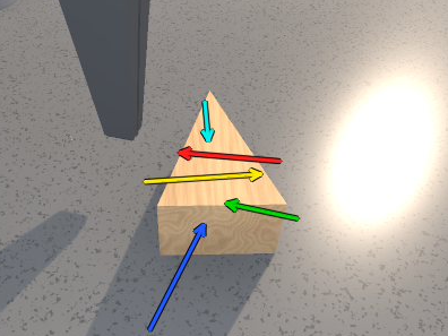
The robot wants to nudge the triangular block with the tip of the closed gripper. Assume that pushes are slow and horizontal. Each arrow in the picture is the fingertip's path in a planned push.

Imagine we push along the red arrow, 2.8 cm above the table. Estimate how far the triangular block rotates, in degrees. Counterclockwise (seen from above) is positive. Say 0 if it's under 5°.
46
